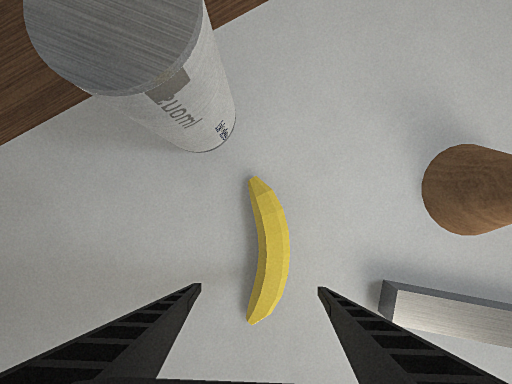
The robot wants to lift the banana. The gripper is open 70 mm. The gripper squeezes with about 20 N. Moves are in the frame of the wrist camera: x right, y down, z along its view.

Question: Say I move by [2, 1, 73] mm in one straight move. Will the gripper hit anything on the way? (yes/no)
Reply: yes

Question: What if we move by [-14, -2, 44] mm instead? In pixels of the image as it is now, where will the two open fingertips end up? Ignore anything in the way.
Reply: [196, 262] and [284, 264]

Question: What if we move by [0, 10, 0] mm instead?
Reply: [201, 303] and [317, 307]

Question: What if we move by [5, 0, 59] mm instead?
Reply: [223, 258] and [305, 261]
